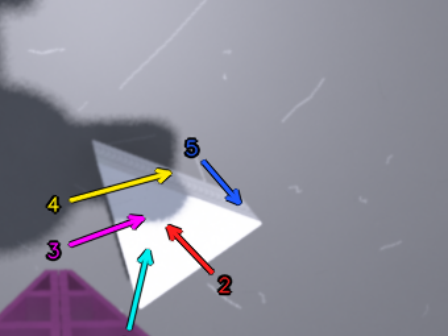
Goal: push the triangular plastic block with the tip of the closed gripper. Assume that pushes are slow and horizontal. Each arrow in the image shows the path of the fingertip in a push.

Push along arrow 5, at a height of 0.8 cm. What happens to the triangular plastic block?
It slides, and turns clockwise by about 15° (seen from above).
